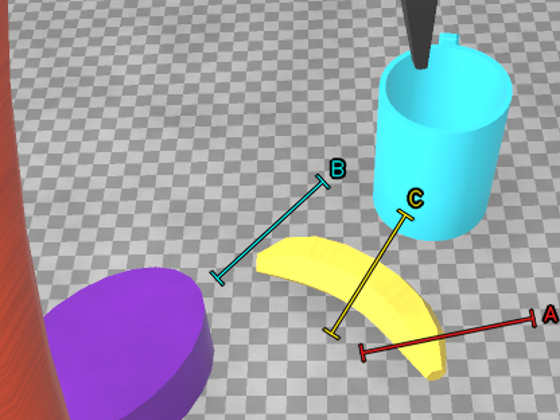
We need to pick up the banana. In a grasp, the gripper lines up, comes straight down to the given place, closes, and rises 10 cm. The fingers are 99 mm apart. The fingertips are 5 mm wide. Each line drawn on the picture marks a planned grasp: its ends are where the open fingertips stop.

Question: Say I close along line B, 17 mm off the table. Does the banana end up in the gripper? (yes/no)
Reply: no
